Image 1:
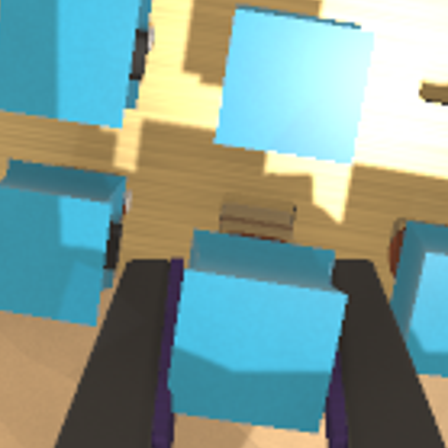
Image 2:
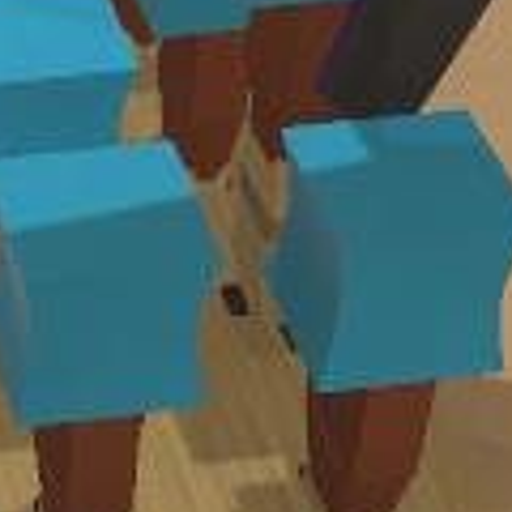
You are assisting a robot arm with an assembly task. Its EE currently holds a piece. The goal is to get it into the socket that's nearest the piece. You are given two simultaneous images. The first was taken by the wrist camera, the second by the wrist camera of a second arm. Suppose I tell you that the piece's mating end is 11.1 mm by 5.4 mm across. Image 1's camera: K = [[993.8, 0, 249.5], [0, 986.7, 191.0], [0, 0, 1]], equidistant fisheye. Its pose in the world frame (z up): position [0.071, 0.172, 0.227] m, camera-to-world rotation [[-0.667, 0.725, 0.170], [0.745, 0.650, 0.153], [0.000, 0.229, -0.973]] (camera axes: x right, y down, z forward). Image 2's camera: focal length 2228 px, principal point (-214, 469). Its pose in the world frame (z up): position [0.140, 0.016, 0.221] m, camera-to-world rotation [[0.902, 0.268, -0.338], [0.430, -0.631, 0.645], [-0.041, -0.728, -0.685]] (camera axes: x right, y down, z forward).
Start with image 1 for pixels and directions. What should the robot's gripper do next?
It's lined up and straight, so guide it straight in.
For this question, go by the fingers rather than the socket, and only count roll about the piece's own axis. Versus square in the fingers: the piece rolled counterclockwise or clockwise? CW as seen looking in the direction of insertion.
Clockwise
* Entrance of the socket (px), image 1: (257, 214)
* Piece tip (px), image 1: (254, 215)
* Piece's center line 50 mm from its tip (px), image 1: (253, 326)
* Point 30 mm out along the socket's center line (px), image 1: (259, 269)
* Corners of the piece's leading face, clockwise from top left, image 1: (237, 203), (275, 209), (272, 227), (234, 221)
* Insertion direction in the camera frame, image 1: [0.00, -0.23, 0.97]
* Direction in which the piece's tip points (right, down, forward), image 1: [0.01, -0.23, 0.97]
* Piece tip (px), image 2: (263, 306)
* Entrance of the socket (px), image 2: (262, 317)
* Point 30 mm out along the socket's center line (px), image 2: (295, 78)
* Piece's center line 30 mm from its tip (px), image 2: (298, 65)
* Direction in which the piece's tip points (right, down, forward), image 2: [0.04, 0.72, 0.69]
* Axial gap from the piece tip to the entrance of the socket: 2 mm
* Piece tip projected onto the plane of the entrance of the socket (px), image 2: (261, 320)
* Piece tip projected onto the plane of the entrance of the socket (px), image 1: (254, 212)
